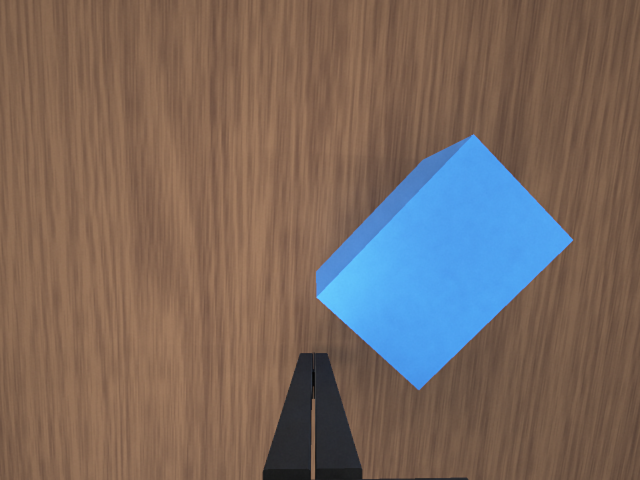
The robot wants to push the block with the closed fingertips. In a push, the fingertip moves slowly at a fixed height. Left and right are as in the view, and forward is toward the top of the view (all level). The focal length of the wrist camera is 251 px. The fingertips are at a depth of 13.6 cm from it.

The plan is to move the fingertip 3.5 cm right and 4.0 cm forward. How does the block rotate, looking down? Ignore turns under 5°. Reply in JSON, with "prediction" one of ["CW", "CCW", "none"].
{"prediction": "none"}

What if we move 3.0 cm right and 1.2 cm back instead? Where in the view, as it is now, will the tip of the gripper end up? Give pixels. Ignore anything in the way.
(368, 385)

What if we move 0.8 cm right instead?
(328, 364)
